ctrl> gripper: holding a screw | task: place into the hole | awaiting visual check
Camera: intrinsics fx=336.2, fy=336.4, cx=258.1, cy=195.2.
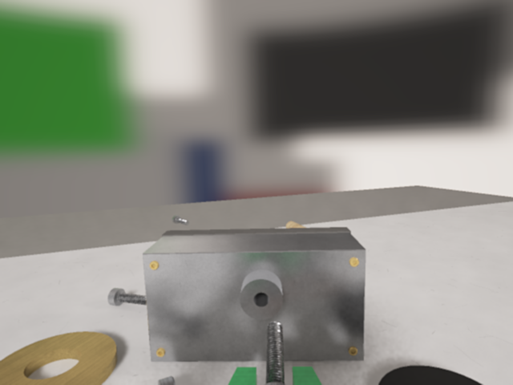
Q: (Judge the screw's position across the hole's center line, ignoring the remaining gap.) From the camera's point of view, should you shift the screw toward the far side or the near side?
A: The near side
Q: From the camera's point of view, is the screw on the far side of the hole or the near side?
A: The far side
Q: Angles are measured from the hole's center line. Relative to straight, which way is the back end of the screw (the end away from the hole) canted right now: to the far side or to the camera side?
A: Far side
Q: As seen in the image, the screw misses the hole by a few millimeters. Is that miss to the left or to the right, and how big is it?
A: To the right, 5.7 mm
